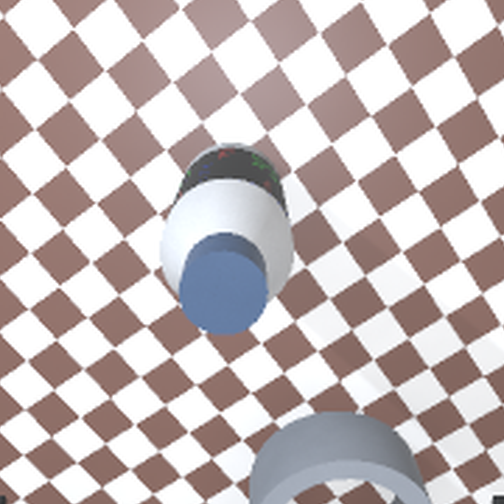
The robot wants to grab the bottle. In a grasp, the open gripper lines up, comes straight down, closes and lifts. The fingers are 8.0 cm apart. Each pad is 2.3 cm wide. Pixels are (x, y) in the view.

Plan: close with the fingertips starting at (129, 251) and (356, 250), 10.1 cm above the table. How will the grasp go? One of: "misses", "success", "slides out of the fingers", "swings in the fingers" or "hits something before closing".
success
